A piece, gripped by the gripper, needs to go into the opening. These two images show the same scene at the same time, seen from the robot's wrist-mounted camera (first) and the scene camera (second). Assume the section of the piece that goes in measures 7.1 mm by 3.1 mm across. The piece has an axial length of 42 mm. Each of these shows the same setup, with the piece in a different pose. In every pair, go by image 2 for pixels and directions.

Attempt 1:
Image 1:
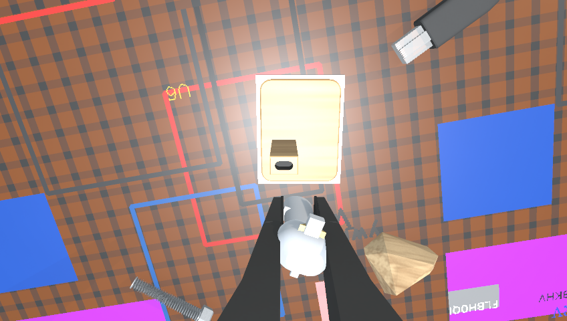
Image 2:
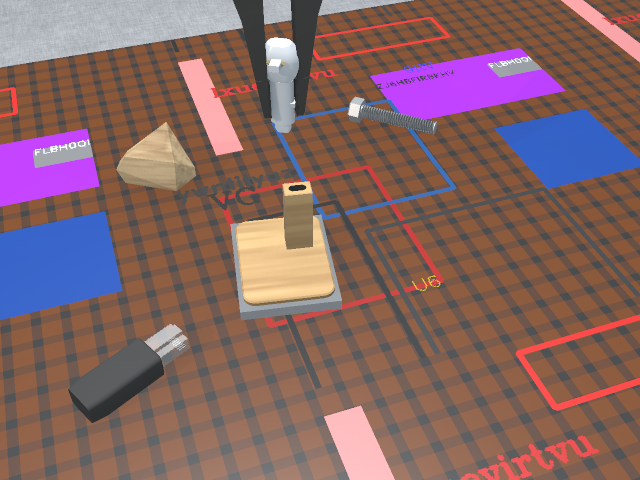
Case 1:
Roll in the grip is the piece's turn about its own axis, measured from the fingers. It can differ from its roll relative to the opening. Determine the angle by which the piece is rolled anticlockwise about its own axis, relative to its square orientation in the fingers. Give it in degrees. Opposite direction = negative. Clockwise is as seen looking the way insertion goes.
-20.1

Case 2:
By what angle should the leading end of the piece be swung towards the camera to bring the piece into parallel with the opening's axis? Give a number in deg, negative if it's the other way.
0.1

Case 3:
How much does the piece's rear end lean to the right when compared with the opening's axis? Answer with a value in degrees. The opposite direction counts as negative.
-0.4

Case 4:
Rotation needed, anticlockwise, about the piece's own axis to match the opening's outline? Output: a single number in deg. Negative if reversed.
20.1

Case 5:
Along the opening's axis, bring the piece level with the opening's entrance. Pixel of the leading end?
(285, 182)

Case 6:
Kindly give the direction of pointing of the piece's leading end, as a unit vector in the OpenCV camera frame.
[0.00, 0.73, 0.69]

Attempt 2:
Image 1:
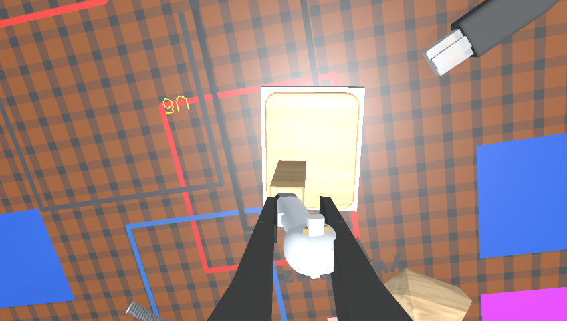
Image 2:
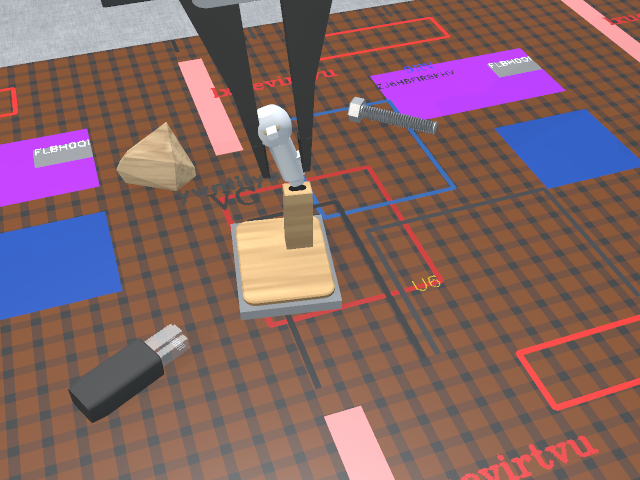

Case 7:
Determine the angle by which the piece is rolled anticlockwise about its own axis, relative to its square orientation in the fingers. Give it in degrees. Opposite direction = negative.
0.0

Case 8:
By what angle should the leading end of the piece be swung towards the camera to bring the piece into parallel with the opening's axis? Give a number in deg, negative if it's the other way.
1.9

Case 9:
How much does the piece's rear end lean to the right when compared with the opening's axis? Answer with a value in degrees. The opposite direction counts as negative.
-17.8

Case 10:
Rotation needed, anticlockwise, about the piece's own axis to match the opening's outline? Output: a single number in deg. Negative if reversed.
0.0

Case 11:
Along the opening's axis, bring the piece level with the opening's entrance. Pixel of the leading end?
(298, 188)

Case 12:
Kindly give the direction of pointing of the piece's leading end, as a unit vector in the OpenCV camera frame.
[0.30, 0.66, 0.68]
